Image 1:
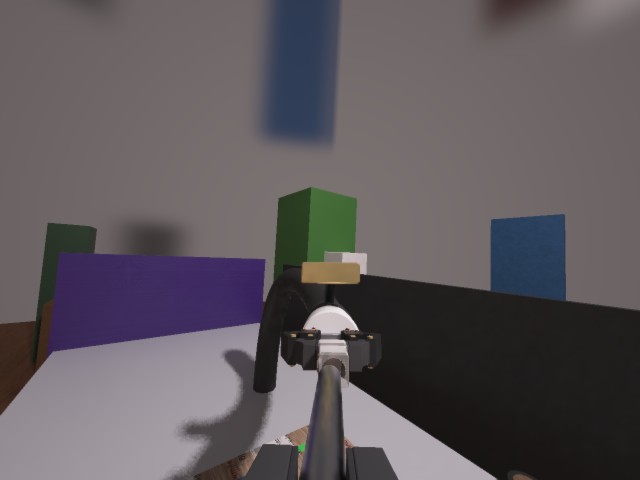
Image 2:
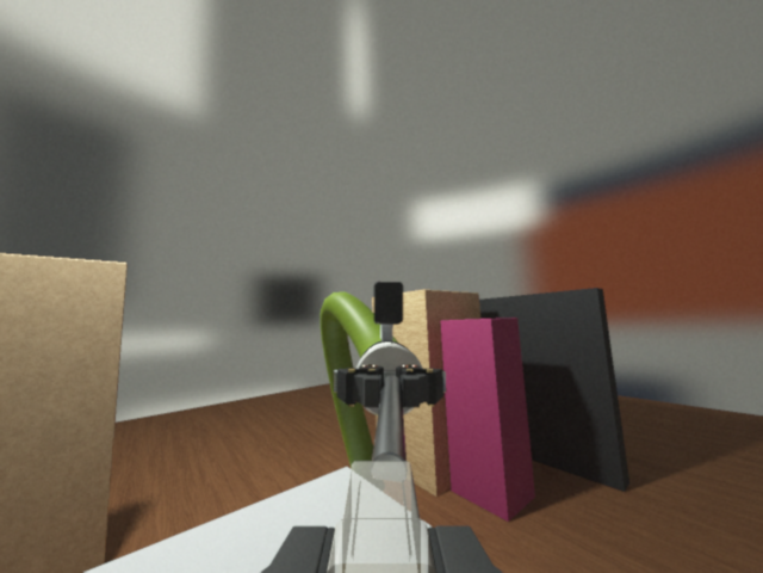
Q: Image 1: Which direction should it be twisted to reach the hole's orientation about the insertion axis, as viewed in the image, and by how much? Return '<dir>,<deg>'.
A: clockwise,7
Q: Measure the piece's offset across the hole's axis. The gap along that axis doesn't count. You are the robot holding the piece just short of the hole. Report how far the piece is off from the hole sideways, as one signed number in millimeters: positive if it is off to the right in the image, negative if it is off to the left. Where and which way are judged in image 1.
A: -2.9 mm
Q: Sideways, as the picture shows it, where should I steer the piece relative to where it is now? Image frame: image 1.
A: Further right
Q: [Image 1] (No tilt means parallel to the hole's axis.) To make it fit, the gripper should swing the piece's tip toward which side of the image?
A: Left
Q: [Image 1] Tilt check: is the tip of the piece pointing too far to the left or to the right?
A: right
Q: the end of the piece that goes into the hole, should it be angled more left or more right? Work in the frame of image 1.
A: left
